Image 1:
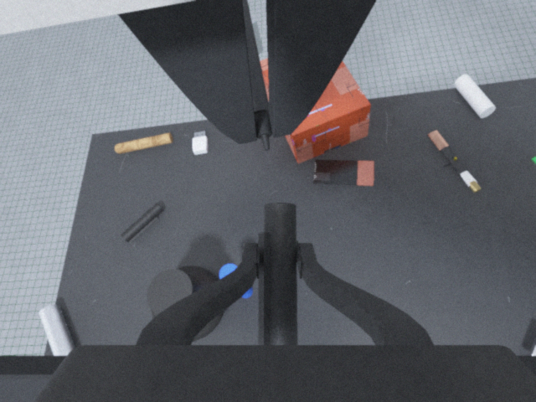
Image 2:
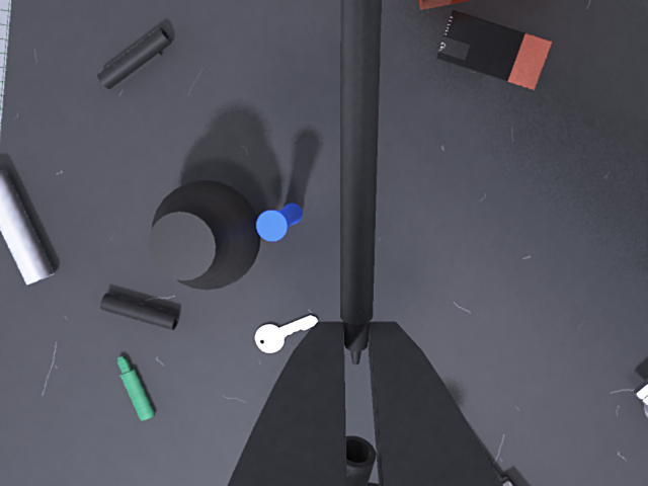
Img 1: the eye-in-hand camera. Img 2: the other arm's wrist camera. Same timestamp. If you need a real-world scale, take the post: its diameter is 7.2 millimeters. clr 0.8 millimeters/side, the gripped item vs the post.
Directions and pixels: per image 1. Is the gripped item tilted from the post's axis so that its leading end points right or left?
Right
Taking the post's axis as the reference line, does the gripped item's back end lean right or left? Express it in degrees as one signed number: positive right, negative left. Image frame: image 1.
-11.2
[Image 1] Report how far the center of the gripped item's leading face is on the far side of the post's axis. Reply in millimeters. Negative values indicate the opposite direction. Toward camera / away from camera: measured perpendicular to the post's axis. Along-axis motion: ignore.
-9
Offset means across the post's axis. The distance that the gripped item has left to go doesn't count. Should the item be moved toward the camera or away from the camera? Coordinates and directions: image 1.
away from the camera
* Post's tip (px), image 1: (267, 149)
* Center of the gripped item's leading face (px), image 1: (280, 204)
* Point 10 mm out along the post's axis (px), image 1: (272, 173)
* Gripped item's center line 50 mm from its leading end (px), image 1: (280, 342)
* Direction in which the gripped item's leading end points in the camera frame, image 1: [0.00, -0.99, 0.15]
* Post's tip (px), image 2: (355, 362)
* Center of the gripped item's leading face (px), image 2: (355, 450)
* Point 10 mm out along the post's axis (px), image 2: (355, 390)
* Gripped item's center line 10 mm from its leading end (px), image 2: (348, 475)
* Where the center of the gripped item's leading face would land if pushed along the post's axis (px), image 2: (356, 382)
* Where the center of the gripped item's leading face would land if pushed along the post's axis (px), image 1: (267, 143)
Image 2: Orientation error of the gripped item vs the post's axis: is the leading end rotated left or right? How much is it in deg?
Right, 11.1 deg
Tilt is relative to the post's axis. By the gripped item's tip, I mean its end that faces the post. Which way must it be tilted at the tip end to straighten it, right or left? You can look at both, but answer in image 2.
left
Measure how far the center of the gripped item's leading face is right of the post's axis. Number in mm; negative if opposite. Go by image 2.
0
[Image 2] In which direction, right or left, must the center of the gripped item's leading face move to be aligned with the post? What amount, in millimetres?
0 mm
